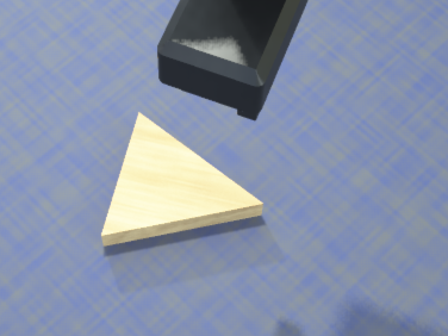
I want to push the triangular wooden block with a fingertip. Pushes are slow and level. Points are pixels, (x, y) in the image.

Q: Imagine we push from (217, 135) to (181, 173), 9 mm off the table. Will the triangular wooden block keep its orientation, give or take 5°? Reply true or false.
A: true
